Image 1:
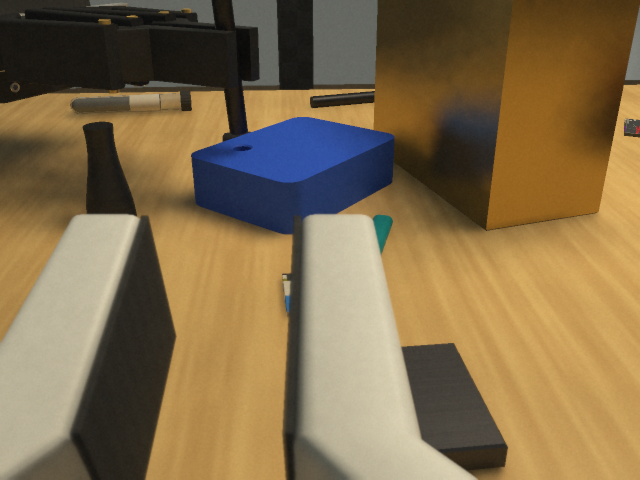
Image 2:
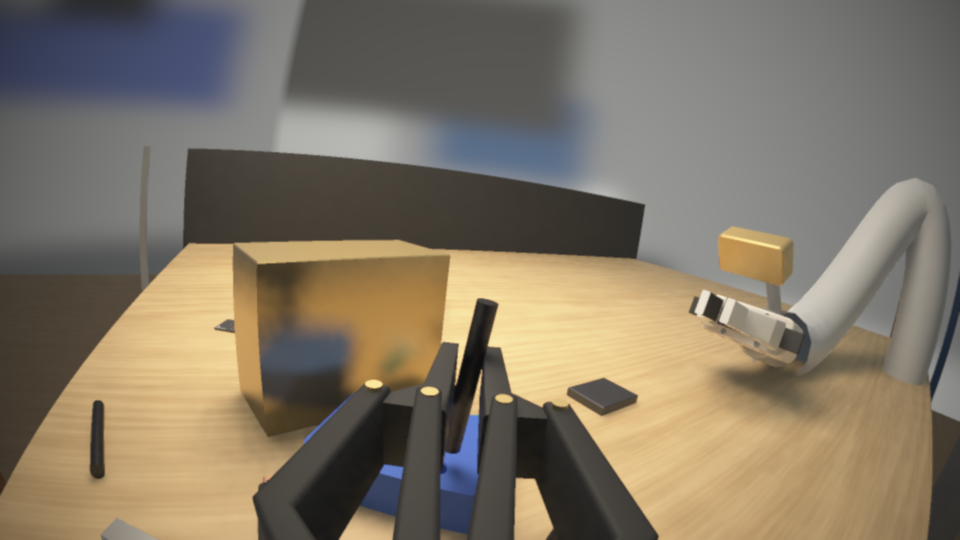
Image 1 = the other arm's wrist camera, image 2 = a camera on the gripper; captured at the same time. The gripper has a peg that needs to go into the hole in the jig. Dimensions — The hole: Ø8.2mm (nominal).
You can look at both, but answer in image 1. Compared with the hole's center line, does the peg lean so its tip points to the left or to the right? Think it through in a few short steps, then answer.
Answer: Tip at (238, 131)
50 mm back along its center line: (222, 9)
If it were straight, that would be at (231, 6)
The difference has a component of 8.5 px to the left
At about 2.61 px/mm, that's 8.5 / 2.61 = 3.3 mm
Its top leans asin(3.3 / 50) = 4° that way, so its tip points to the right
Final answer: right
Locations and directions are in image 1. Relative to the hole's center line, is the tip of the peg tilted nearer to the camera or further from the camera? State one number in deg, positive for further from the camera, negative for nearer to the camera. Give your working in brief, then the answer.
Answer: If it were straight, the peg would be seen about 74° from end-on
It's seen about 68° from end-on
Its top leans 74 - 68 = 6° nearer to the camera, so its tip points further from the camera
Final answer: 6
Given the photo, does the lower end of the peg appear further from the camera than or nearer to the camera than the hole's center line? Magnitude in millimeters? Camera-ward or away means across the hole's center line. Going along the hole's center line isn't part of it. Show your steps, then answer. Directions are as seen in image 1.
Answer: Image 1: tip at (238, 131), hole at (241, 147)
Image 2: tip at (450, 448), hole at (437, 467)
Let g be the gap along the axis, d the offset away from image 1's camera, and s the offset to the right in image 1
s ≈ -0.8 mm
In image 1 it looks 6.9 mm out along the axis: 0.95 g + 0.3 d = 6.9
In image 2 it looks 4.7 mm across the axis (right is positive): -0.85 d - 0.53 s = 4.7
Solving: g = 8.9 mm, d = -5.0 mm
Final answer: nearer, 5.0 mm
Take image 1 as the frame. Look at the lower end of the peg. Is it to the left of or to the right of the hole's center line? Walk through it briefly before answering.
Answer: Tip at (238, 131), hole at (241, 147)
Gap along the axis ≈ 8.8 mm
Pushed straight in, it lands at (240, 151)
Its miss has a component of 2.0 px to the left
Scale that way ≈ 2.33 px/mm
Offset = 2.0 / 2.33 = 0.9 mm
Final answer: left
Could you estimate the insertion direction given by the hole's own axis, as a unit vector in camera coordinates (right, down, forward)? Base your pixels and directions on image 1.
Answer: [0.00, 0.90, 0.43]
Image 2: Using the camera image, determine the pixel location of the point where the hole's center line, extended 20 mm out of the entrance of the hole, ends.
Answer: (440, 426)
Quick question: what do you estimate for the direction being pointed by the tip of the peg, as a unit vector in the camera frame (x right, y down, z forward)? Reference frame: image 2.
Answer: [-0.24, 0.95, 0.20]
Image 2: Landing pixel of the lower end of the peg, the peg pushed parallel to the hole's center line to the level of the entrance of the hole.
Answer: (449, 465)
